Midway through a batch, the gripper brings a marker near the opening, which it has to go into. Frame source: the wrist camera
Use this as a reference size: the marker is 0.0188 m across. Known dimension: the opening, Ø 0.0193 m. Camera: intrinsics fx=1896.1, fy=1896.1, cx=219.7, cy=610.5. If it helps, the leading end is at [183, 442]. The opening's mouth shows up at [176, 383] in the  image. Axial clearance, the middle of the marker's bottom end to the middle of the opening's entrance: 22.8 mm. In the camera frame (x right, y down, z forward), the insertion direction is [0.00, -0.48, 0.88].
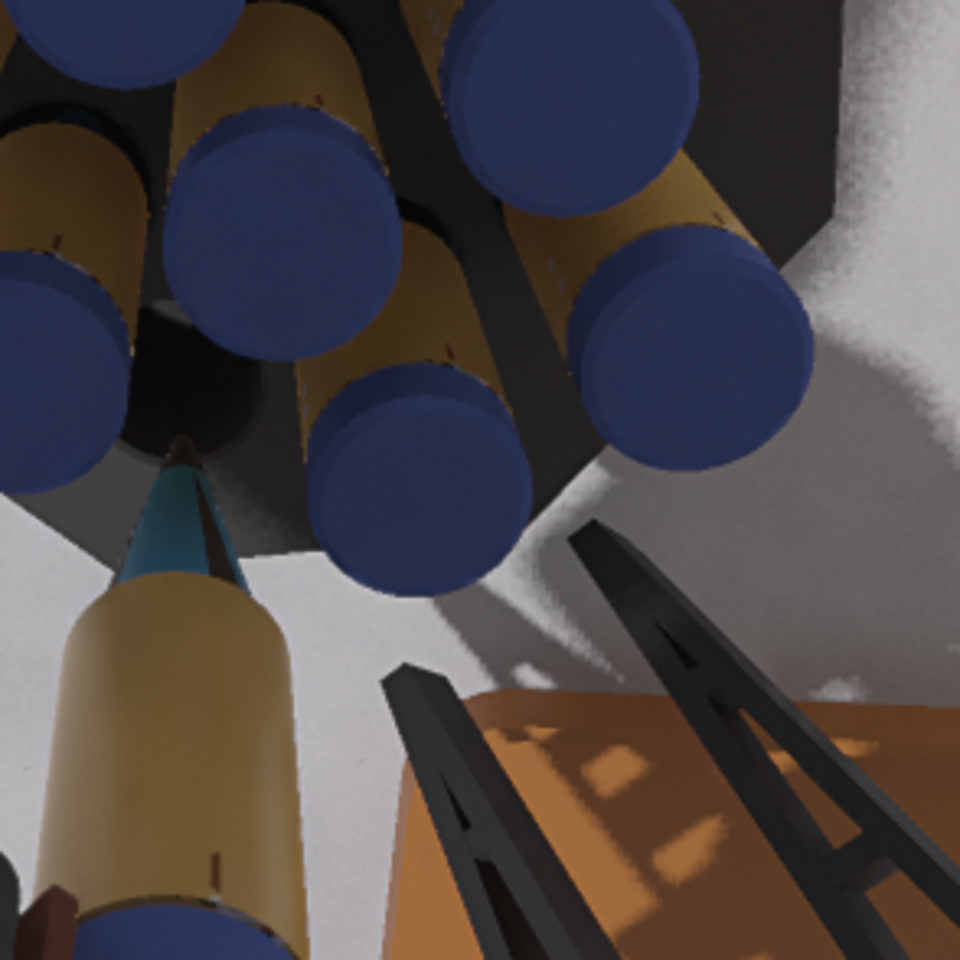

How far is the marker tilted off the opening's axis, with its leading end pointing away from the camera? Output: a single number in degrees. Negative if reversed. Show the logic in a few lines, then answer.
If it were straight, the marker would be seen about 24° from end-on
It's seen about 26° from end-on
Its back end leans 26 - 24 = 2° further from the camera, so its leading end points nearer to the camera
So: -2

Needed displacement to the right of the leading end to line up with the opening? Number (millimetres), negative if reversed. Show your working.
Leading end at [183, 442], opening at [176, 383]
Gap along the axis ≈ 22.8 mm
Pushed straight in, it lands at [186, 360]
Its miss has a component of 9.4 px to the right
Scale that way ≈ 8.93 px/mm
Offset = 9.4 / 8.93 = 1.1 mm
So: -1.1

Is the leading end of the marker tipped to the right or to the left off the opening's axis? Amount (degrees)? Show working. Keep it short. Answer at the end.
Leading end at [183, 442]
50 mm back along its center line: [175, 721]
If it were straight, that would be at [172, 702]
The difference has a component of 3.9 px to the right
At about 12.79 px/mm, that's 3.9 / 12.79 = 0.3 mm
Its back end leans asin(0.3 / 50) = 0° that way
So: 0 degrees

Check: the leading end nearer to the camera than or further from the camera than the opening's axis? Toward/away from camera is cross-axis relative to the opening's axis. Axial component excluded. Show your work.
Leading end at [183, 442], opening at [176, 383]
Gap along the axis ≈ 22.8 mm
Pushed straight in, it lands at [186, 360]
Its miss has a component of 24.1 px nearer to the camera
Scale that way ≈ 8.36 px/mm
Offset = 24.1 / 8.36 = 2.9 mm
So: nearer
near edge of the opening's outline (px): [179, 302]
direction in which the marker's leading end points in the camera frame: [0.00, -0.51, 0.86]
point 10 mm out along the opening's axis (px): [174, 418]
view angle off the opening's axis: 22 degrees
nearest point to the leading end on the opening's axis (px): [171, 468]
